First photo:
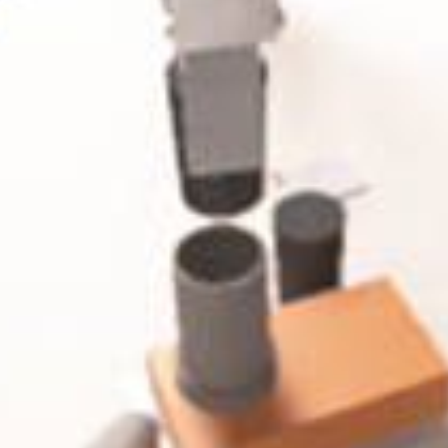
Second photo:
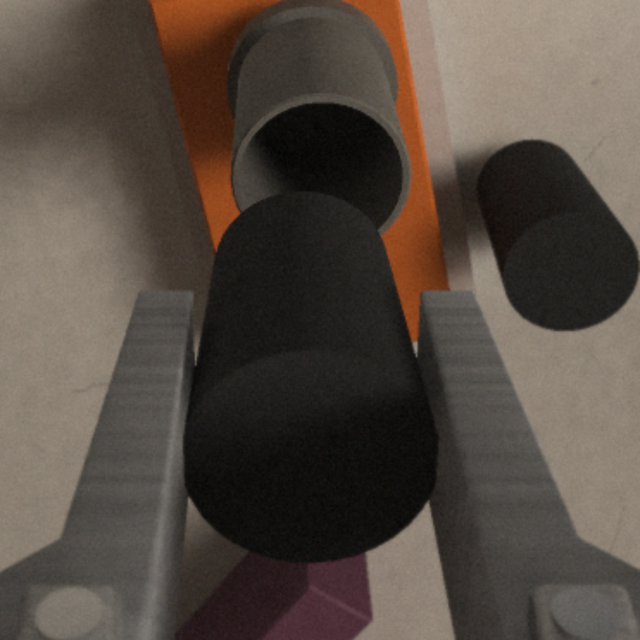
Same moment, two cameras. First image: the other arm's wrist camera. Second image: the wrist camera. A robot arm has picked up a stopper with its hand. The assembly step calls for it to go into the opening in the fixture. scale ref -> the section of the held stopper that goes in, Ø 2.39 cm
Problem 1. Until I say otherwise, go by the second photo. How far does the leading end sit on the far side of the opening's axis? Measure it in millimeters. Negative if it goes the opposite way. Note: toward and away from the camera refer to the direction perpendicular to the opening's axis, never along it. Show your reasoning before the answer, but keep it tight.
The second photo: leading end at [301, 270], opening at [321, 178]
The first photo: leading end at [222, 191], opening at [218, 253]
Let g be the gap along the axis, d the offset away from the second photo's camera, and s the offset to the right in the second photo
s ≈ -3.6 mm
In the second photo it looks 11.4 mm out along the axis: 0.42 g + 0.91 d + 0.02 s = 11.4
In the first photo it looks 15.6 mm out along the axis: 0.75 g + 0.1 d + 0.66 s = 15.6
Solving: g = 23.7 mm, d = 1.6 mm
So: 1.6

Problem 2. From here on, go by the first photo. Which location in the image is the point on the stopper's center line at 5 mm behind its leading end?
[222, 176]

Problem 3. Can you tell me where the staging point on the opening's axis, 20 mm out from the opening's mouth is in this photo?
[215, 195]

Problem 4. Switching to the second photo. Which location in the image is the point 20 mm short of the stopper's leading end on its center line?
[305, 359]

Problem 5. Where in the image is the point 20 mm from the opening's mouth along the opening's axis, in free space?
[327, 243]

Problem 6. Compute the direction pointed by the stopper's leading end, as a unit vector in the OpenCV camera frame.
[0.00, -0.36, 0.93]

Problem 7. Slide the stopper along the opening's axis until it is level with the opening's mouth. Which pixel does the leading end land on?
[297, 190]

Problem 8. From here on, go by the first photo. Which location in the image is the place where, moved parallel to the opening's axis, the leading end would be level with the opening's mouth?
[227, 261]

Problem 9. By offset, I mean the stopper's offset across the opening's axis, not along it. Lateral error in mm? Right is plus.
2.1 mm

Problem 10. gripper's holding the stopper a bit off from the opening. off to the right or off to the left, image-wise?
to the right
